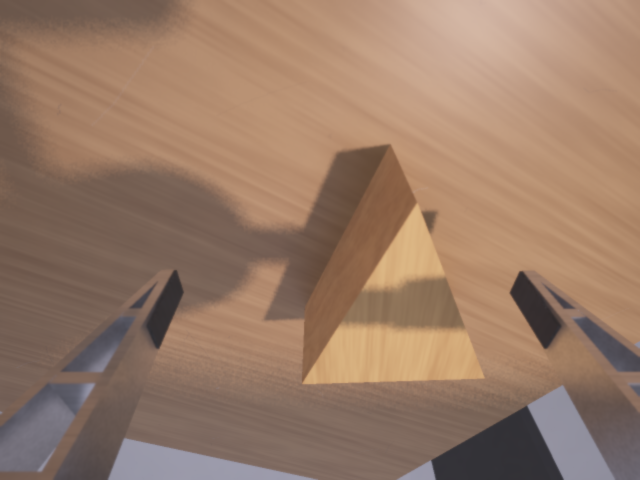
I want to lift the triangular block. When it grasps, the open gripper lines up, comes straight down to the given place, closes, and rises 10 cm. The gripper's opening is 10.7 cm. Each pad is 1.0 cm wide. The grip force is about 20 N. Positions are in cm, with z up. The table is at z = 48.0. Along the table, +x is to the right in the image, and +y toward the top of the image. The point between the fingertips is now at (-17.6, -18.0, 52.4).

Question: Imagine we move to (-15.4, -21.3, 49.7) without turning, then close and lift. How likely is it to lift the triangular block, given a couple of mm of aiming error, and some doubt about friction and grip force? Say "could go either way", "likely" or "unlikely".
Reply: likely

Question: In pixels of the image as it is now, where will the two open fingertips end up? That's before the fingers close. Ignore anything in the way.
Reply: (270, 292) and (512, 292)
